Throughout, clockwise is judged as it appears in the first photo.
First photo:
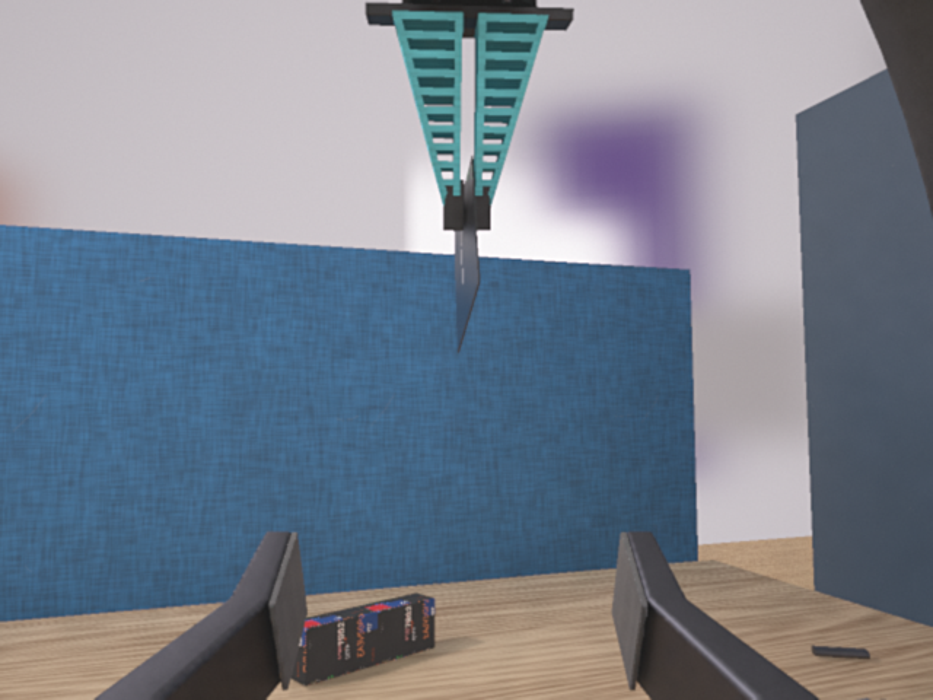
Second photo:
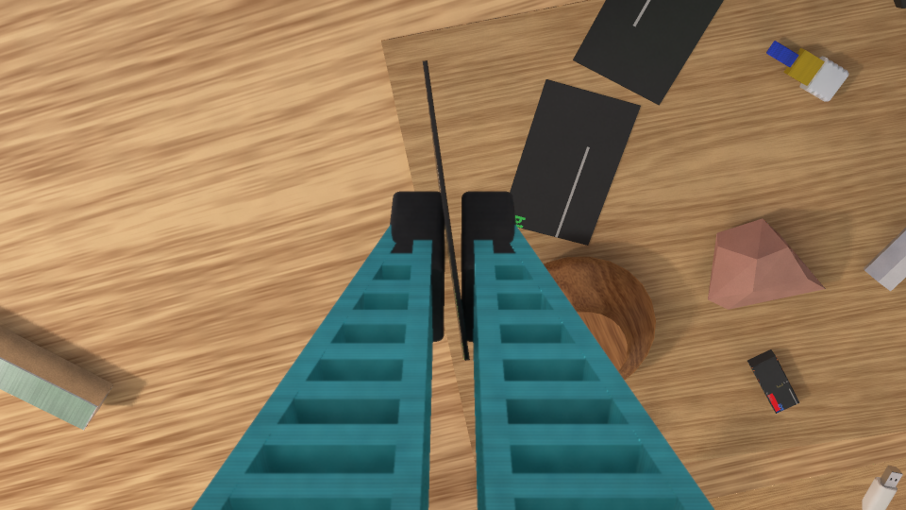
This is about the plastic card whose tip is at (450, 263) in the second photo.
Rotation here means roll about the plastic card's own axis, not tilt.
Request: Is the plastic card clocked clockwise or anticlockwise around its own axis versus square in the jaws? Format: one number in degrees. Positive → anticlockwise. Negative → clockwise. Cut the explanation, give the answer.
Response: -8

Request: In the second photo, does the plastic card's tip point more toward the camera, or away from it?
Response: Away
